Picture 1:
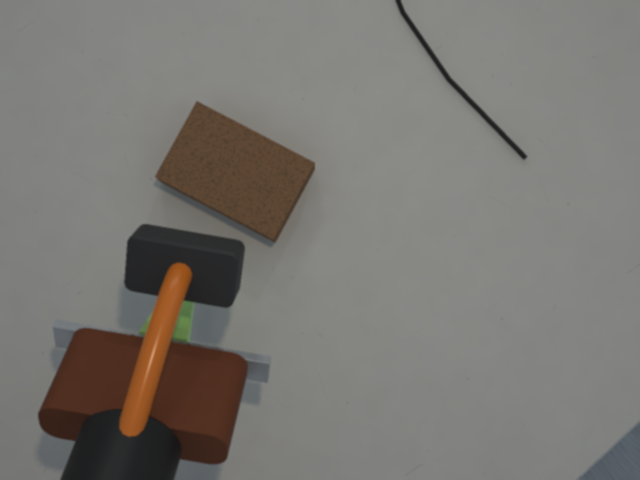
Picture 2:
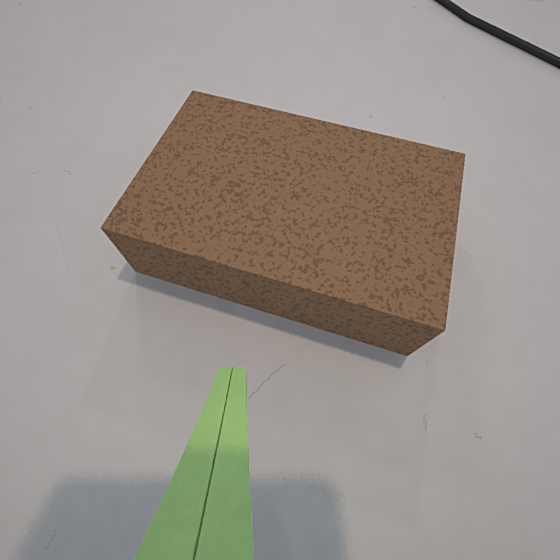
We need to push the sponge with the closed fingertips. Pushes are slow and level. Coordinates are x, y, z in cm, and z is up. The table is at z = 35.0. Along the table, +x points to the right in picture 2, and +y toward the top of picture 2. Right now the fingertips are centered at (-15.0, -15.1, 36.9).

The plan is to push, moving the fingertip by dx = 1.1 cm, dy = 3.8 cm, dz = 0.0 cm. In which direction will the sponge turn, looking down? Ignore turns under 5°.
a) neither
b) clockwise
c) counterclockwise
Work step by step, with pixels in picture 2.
The push goes from (233, 376) to (279, 244).
In picture 2, it goes mostly up.
The center of mass is at (293, 215). Projected to the push's height, it's at (294, 203).
The push's line passes through the center of mass.
Pushing up, through the center of mass, slides it with almost no turn.
Answer: a
